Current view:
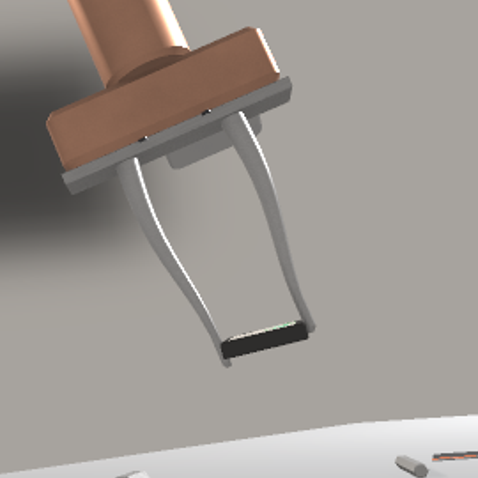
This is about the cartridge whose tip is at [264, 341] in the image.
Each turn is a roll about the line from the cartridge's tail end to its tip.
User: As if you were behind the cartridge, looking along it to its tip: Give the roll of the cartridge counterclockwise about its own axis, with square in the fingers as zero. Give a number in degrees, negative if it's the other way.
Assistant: +9
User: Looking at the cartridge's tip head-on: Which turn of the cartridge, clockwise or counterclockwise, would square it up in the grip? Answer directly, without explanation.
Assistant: counterclockwise
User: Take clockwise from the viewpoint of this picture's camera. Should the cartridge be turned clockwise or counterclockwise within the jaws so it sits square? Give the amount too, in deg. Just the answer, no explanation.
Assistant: 9 degrees counterclockwise
